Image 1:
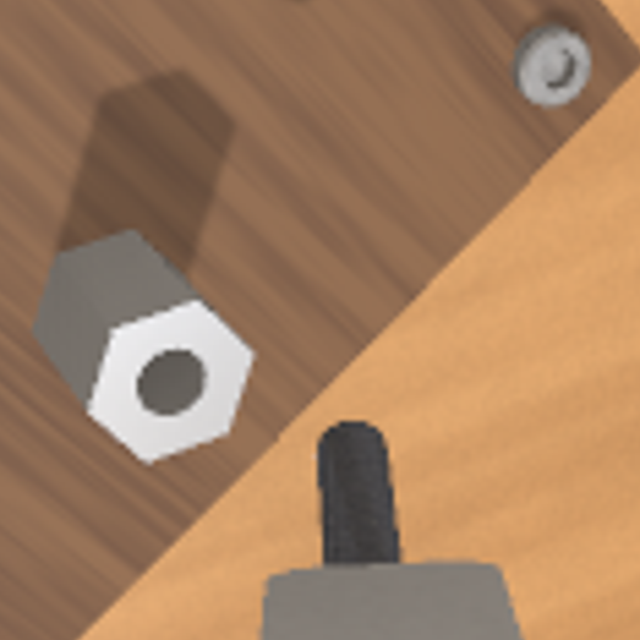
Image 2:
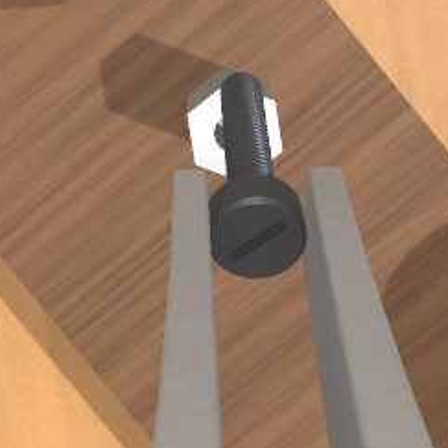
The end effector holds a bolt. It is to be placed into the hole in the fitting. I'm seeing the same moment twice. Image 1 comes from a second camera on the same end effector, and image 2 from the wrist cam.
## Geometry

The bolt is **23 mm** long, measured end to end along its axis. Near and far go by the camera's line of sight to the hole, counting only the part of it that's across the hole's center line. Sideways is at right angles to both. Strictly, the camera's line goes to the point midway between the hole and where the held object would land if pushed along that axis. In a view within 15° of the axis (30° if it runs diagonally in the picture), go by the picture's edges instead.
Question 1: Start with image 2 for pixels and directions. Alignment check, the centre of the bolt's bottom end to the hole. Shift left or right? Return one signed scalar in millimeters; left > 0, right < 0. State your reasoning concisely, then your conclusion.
Tip at (240, 89), hole at (235, 132)
Gap along the axis ≈ 11.6 mm
Pushed straight in, it lands at (236, 71)
Its miss has a component of 1.7 px right
Scale that way ≈ 9.85 px/mm
Offset = 1.7 / 9.85 = 0.2 mm
=> 0.2
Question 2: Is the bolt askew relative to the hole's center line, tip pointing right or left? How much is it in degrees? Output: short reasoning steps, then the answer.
Tip at (240, 89)
20 mm back along its center line: (254, 217)
If it were straight, that would be at (250, 130)
The difference has a component of 5.6 px right
At about 12.93 px/mm, that's 5.6 / 12.93 = 0.4 mm
Its rear end leans asin(0.4 / 20) = 1° that way, so its tip points left
=> left, 1°
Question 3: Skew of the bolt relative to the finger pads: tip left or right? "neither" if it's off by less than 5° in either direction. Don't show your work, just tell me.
neither
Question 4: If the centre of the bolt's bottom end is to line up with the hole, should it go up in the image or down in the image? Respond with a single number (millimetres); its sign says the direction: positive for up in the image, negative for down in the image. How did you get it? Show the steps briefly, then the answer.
Tip at (240, 89), hole at (235, 132)
Gap along the axis ≈ 11.6 mm
Pushed straight in, it lands at (236, 71)
Its miss has a component of 61.0 px up in the image
Scale that way ≈ 9.77 px/mm
Offset = 61.0 / 9.77 = 6.2 mm
=> -6.2
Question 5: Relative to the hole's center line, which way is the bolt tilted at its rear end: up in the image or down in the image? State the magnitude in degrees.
down, 21°
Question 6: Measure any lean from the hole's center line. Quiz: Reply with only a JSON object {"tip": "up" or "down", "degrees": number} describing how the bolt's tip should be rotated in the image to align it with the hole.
{"tip": "down", "degrees": 21}
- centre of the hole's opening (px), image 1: (171, 382)
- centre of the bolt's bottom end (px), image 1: (351, 450)
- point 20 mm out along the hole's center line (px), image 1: (303, 544)
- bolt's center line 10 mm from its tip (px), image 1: (361, 548)
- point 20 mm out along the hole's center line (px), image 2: (242, 177)
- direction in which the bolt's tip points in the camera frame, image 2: [0.00, -0.40, 0.91]
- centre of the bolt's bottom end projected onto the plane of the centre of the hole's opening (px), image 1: (272, 364)
